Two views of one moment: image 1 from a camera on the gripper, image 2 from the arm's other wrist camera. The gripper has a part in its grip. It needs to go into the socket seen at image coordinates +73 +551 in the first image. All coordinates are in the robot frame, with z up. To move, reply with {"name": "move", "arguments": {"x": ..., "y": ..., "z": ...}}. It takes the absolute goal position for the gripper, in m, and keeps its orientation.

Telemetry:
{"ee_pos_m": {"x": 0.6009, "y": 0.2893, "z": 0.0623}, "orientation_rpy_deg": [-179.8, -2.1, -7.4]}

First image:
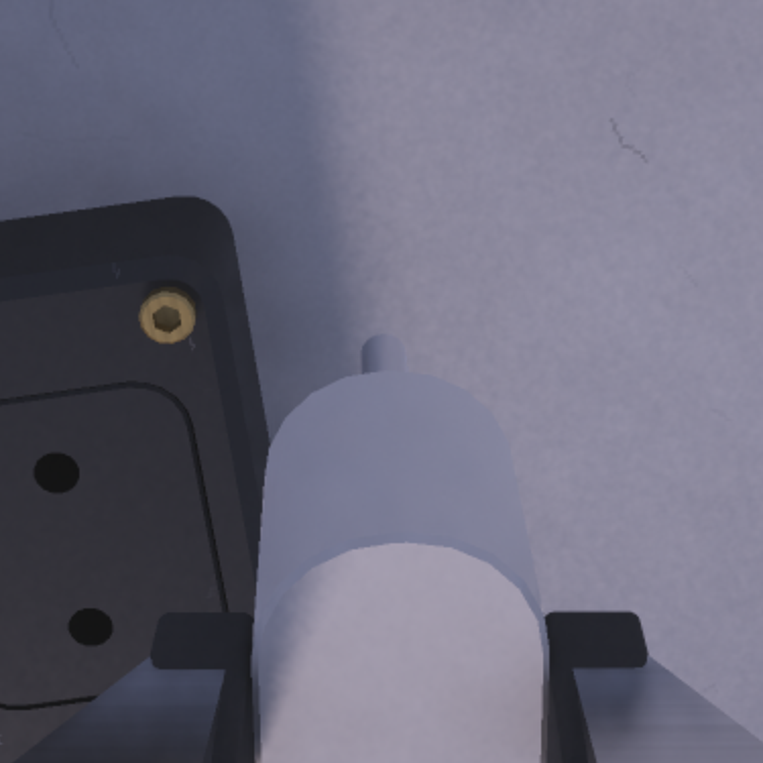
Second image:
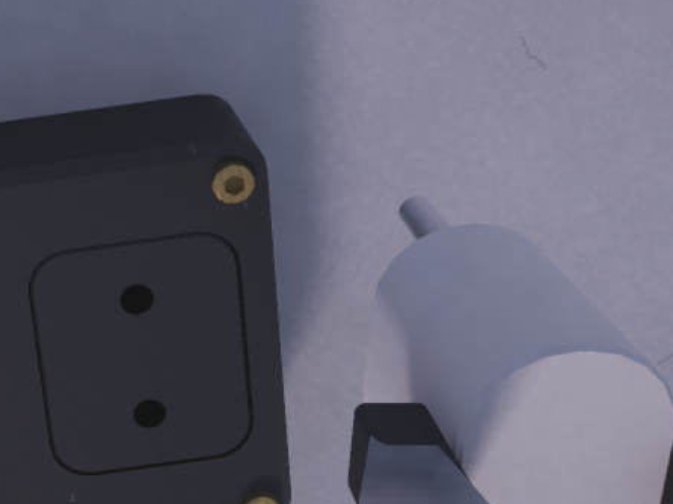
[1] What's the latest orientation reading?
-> [-179.8, -2.1, -7.4]
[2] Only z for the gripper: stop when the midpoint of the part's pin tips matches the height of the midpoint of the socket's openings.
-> {"name": "move", "arguments": {"x": 0.6009, "y": 0.2893, "z": 0.0529}}
